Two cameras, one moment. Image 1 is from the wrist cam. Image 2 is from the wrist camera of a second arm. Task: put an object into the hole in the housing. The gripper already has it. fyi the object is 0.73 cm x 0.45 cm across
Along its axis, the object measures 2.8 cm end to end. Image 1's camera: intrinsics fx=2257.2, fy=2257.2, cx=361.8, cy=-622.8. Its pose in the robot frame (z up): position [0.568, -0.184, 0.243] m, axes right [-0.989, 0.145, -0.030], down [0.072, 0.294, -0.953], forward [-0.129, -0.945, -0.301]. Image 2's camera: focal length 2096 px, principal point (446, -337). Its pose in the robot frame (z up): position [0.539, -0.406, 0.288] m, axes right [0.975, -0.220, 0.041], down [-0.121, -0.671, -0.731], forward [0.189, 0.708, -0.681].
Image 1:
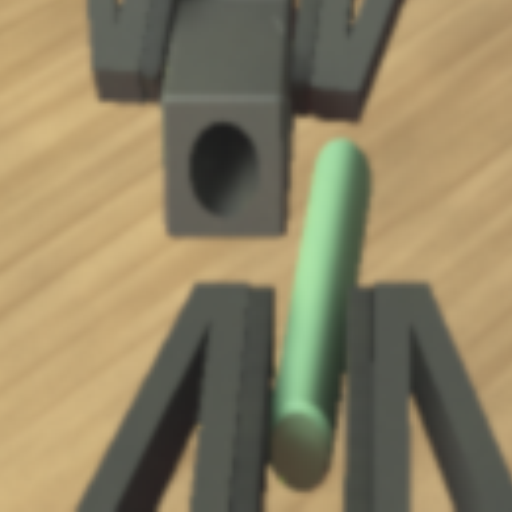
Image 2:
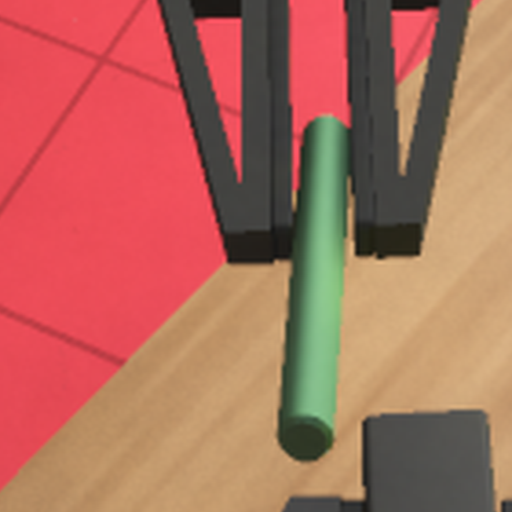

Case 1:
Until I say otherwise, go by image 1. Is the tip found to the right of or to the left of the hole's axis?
Right
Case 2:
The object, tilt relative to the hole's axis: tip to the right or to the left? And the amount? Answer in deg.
Right, 4.8°
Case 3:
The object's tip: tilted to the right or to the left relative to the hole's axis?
Right
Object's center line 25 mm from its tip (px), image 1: (304, 417)
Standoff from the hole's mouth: 1 mm
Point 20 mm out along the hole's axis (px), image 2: (409, 210)
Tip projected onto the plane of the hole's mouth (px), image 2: (305, 451)
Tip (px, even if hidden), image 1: (344, 176)
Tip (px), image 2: (304, 443)
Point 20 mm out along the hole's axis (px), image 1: (204, 341)
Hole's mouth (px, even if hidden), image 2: (423, 443)
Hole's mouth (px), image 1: (224, 169)
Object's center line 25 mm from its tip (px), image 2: (325, 166)
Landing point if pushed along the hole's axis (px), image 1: (344, 171)
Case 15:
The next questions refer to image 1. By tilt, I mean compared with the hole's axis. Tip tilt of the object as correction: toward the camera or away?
As correction, the tip should be tilted 3.7° away from the camera.
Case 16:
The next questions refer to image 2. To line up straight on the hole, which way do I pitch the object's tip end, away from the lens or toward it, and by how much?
Away from the lens, 3.4°
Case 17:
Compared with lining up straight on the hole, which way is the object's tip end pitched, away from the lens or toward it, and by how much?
Toward the lens, 3.4°
